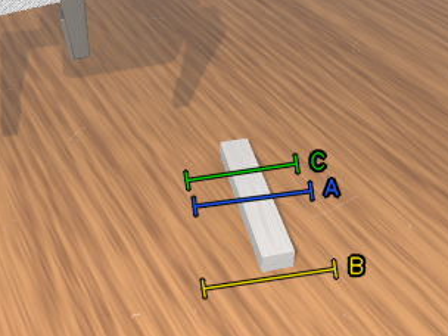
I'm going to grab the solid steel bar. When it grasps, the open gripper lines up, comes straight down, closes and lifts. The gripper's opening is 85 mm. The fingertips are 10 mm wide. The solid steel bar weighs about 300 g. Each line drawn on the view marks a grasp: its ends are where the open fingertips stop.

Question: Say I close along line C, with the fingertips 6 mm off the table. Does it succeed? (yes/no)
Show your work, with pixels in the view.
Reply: Open fingertips: (187, 180) and (296, 163)
Way in: clear.
The fingers overlap it by 9 mm from their tips.
Width at the pads: 21 mm
Once gripped, the pads press on it head-on.
Weight: about 300 g
Center of mass: (253, 199), 33 mm horizontally from the middle of where it's gripped
The pads can hold that.
Answer: yes
